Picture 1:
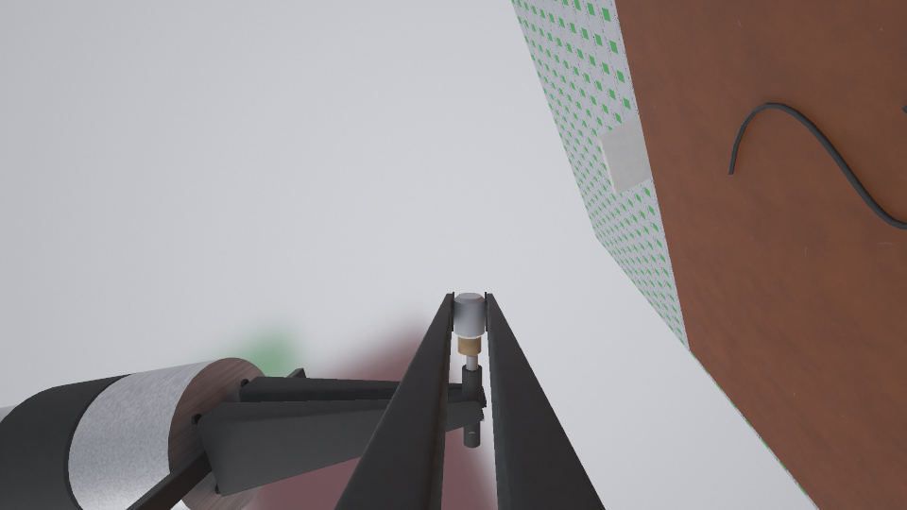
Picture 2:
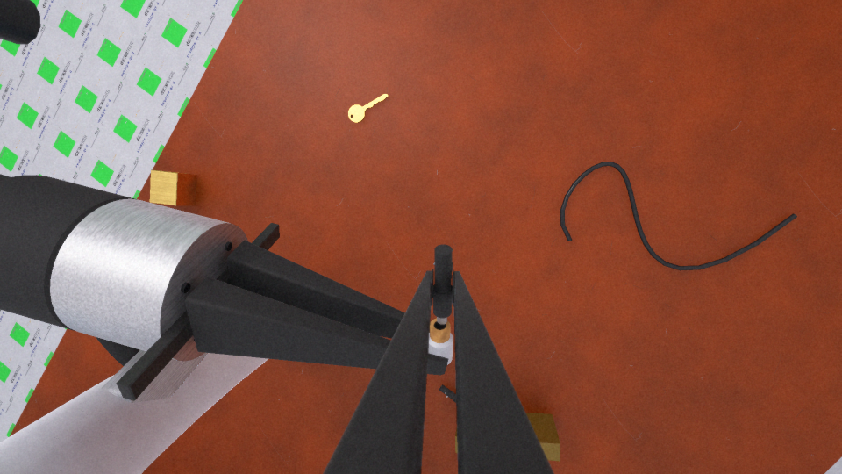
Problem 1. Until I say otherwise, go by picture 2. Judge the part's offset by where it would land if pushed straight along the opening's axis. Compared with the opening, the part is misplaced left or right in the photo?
Right

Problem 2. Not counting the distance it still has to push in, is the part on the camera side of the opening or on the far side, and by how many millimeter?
On the far side, 1.0 mm.

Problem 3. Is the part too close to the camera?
No.

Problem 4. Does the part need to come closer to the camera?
Yes.
